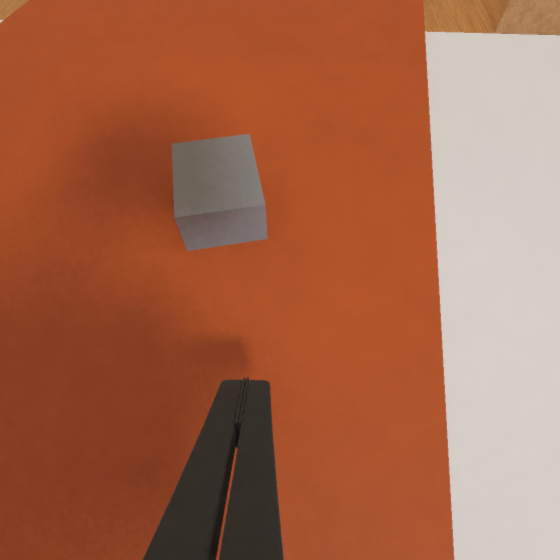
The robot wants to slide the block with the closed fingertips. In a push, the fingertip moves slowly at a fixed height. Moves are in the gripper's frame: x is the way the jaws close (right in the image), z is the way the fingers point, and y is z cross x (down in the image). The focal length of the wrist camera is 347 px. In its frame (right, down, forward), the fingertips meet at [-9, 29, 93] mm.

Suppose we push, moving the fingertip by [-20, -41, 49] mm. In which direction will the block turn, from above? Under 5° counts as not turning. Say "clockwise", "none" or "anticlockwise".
clockwise

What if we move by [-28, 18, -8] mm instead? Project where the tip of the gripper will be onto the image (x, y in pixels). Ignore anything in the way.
[137, 464]
